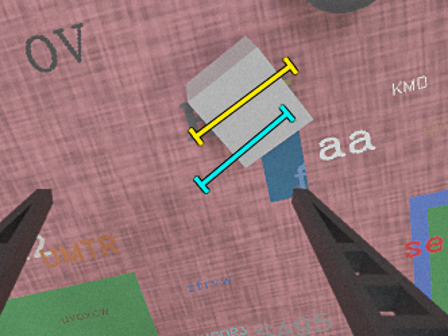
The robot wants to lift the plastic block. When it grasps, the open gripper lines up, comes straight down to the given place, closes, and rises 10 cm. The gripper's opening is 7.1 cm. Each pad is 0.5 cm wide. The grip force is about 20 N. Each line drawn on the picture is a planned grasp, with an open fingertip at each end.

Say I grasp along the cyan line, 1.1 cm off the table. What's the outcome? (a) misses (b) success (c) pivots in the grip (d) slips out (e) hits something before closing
e
